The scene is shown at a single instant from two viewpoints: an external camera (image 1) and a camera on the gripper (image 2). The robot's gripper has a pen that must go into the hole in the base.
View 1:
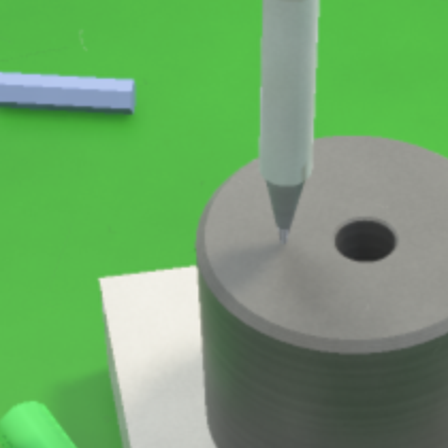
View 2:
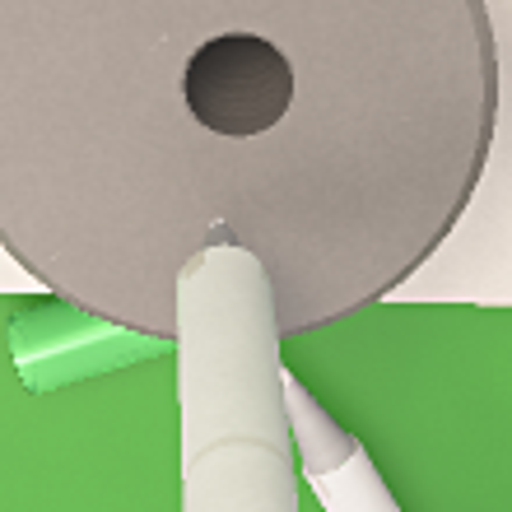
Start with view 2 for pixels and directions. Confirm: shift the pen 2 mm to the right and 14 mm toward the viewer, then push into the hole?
Not yet. Tilt the pen's back end 2° away from the viewer, pivoting on its leading end. Then make that move, and slide it straight in.
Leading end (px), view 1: (283, 242)
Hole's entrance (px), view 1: (365, 239)
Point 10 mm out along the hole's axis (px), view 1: (365, 197)
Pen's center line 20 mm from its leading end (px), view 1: (285, 158)
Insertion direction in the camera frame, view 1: [-0.06, 0.66, 0.74]
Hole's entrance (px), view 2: (238, 87)
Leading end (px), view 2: (218, 220)
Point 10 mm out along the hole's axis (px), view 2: (239, 124)
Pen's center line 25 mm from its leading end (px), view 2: (226, 320)
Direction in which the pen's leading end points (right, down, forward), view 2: [-0.07, -0.42, 0.90]
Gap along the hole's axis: 0 mm
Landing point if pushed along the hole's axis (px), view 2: (218, 219)
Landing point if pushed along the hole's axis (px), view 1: (283, 243)

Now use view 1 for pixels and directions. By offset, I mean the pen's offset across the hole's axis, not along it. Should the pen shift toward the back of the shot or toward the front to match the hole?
Toward the back

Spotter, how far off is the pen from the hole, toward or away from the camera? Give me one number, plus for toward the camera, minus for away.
+1 mm

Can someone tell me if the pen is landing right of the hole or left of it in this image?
It's landing left of it.

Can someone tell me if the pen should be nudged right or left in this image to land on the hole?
It should be nudged right.

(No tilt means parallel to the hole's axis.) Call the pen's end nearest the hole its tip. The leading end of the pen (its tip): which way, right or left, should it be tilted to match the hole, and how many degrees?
Right, 2°

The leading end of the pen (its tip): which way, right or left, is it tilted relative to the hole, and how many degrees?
Left, 2°
